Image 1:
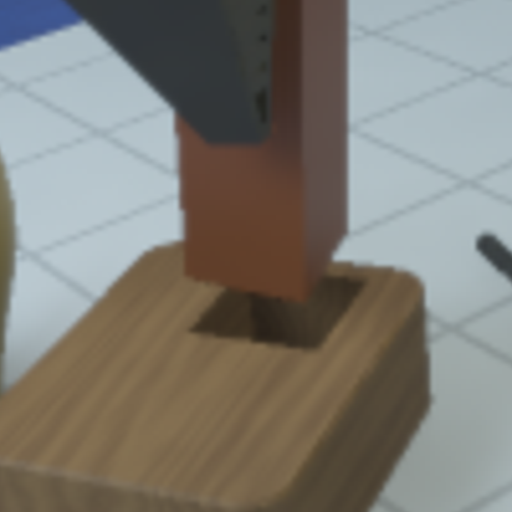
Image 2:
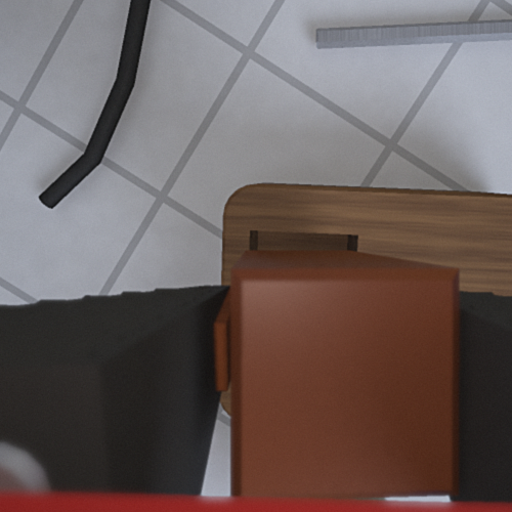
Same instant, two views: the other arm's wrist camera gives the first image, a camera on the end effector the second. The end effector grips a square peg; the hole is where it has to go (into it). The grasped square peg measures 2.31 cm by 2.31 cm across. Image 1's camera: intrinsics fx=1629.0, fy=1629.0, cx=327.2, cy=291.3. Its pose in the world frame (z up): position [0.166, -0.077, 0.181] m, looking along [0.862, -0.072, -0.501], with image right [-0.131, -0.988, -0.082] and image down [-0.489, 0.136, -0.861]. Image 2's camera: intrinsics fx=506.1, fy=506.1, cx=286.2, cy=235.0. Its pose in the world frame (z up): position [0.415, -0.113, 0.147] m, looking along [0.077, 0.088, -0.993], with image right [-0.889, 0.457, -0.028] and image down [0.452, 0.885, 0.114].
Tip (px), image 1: (268, 259)
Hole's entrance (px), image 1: (279, 305)
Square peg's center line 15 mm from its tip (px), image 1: (266, 191)
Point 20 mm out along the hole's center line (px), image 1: (268, 210)
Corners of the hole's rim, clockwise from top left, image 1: (245, 264), (369, 280), (317, 351), (186, 332)
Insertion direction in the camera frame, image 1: [0.08, 0.86, 0.50]
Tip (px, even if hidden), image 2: (297, 301)
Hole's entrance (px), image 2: (301, 285)
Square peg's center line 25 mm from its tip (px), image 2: (308, 320)
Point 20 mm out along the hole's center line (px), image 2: (301, 306)
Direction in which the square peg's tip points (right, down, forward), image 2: [-0.06, 0.00, 1.00]
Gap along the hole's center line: 9.2 mm
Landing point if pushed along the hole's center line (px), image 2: (297, 292)
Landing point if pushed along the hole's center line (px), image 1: (273, 302)
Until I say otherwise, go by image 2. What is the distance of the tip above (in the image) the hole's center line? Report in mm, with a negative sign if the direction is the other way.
-1.6
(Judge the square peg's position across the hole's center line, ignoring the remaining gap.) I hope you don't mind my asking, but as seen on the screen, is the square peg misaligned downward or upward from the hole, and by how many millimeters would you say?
Downward, 1.6 mm
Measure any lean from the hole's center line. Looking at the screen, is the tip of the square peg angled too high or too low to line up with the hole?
Too low
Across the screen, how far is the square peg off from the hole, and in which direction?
0.9 mm to the left
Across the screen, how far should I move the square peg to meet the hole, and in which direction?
0.9 mm to the right
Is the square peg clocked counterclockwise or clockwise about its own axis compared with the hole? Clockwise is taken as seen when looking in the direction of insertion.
Counterclockwise
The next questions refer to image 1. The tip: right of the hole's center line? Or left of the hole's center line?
Left
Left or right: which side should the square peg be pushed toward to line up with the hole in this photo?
right
